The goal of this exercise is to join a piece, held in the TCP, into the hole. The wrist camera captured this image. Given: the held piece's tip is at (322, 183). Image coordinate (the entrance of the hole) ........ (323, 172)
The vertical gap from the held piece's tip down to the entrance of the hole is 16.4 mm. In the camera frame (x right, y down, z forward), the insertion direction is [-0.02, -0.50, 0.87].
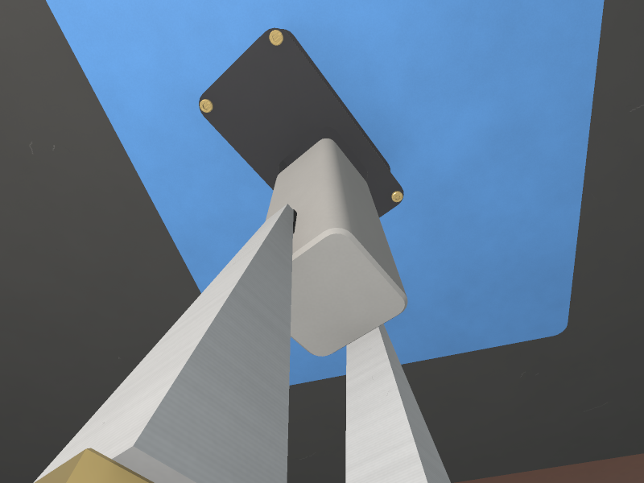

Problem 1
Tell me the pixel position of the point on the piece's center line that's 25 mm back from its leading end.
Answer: (323, 201)

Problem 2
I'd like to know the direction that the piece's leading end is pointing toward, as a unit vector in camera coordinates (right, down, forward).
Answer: [-0.02, -0.50, 0.87]

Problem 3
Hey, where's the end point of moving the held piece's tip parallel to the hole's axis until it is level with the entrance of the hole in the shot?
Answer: (321, 173)

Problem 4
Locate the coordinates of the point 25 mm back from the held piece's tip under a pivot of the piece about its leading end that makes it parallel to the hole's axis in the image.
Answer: (323, 201)

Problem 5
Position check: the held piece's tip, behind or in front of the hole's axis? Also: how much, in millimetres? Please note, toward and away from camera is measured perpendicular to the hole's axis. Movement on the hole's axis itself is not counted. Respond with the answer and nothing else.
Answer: 0.6 mm behind

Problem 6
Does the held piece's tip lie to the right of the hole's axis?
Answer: no

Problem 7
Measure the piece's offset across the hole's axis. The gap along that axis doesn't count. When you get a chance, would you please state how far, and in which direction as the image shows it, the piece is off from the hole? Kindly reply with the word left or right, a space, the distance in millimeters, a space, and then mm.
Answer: left 1.0 mm
